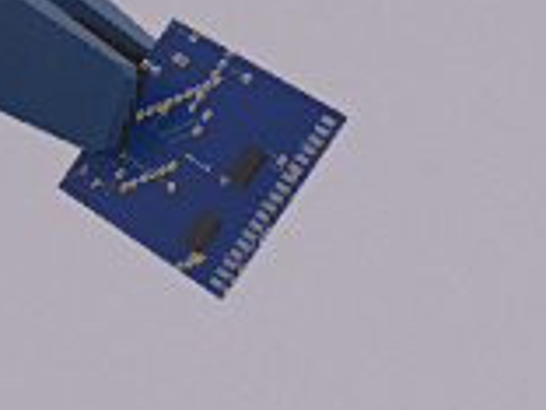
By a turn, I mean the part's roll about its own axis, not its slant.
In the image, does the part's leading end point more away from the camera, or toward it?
toward
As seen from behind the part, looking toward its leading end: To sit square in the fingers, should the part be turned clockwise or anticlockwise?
clockwise
